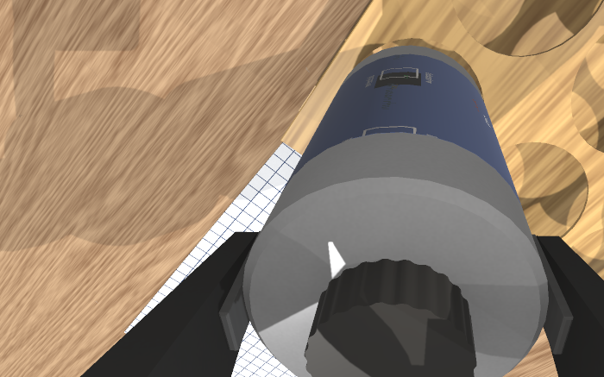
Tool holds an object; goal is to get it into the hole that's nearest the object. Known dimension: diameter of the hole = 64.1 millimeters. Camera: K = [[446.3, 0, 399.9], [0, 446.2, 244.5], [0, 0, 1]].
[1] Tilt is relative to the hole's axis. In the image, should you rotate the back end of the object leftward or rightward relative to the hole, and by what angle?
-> Rightward, 2°

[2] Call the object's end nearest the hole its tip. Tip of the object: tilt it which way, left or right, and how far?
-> 2° to the left

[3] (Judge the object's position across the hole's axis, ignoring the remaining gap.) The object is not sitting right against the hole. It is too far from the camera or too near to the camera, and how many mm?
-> Too near to the camera, by 2 mm.

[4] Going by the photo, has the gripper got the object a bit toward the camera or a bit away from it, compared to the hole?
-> A bit toward the camera, 2 mm.

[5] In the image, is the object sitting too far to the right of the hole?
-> No

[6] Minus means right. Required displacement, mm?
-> -2 mm

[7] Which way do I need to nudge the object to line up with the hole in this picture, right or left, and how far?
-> Right, 2 mm
